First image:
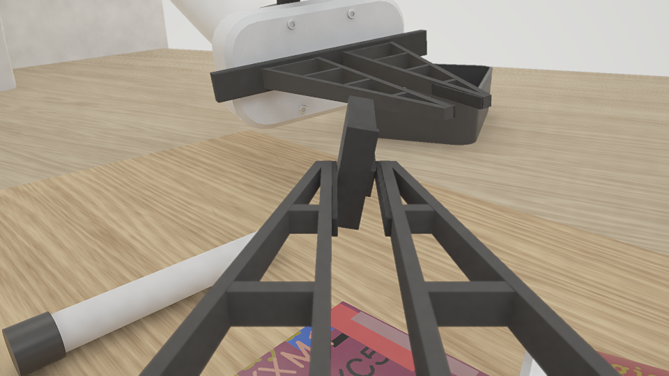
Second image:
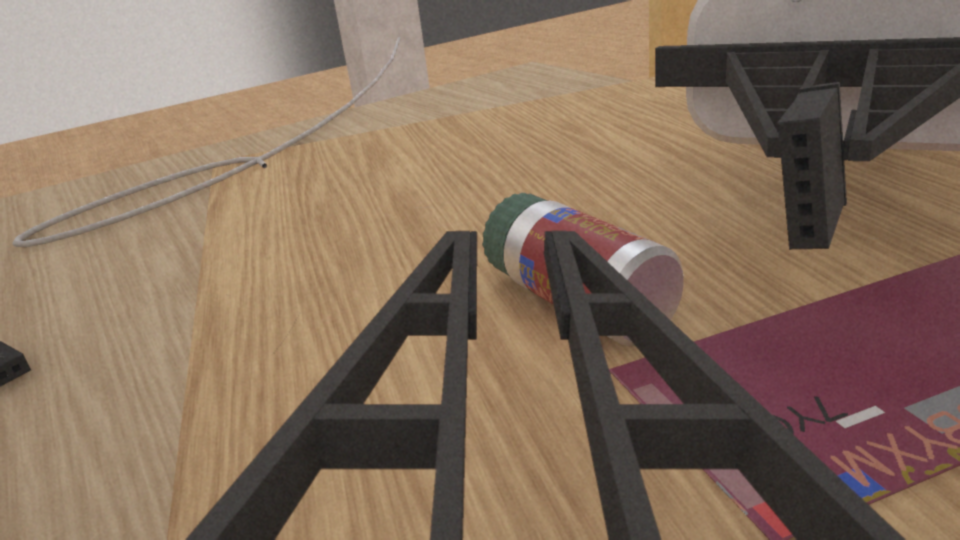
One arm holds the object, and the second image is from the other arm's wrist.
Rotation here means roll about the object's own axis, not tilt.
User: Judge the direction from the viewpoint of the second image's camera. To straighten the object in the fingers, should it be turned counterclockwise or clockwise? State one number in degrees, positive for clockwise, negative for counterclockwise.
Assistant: +9
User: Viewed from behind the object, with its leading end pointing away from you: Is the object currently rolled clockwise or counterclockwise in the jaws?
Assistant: clockwise
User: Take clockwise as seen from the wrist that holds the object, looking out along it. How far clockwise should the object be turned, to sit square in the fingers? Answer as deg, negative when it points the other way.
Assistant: -9
